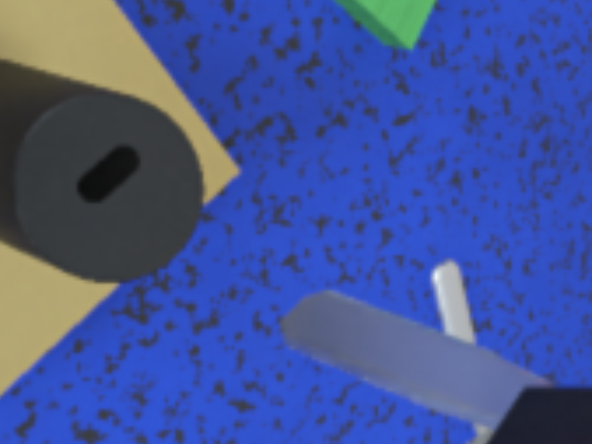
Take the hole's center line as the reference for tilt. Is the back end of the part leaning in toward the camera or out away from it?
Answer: toward

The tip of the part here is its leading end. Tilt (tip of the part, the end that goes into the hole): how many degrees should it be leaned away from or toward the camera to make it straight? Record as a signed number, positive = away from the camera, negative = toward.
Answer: -1.8°

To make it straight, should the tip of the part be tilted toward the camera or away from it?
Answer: The tip should be tilted 1.8° toward the camera.

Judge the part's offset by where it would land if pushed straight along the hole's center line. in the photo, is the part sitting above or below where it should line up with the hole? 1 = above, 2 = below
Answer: 2

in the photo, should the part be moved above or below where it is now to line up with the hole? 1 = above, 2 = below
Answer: 1

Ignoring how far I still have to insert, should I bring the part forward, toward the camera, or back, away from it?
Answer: I should bring it forward.

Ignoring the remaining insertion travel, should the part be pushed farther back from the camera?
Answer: No.

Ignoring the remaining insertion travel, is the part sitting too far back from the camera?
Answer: Yes.
